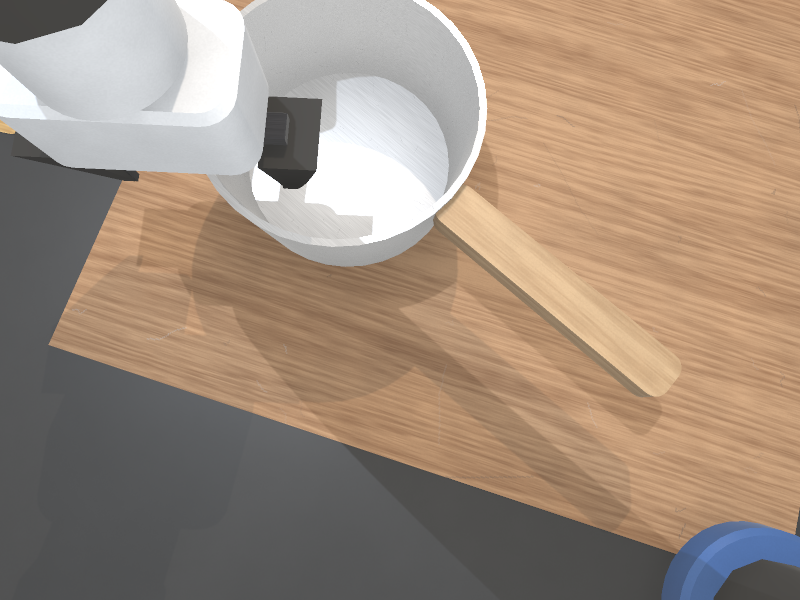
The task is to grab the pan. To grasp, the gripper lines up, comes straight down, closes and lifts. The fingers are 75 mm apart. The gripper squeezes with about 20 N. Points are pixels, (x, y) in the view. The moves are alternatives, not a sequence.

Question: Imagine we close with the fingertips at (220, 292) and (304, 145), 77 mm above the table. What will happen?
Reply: The fingers miss it, and close on air.

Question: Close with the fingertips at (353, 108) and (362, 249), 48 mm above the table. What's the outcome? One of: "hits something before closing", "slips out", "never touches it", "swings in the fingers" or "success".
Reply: hits something before closing
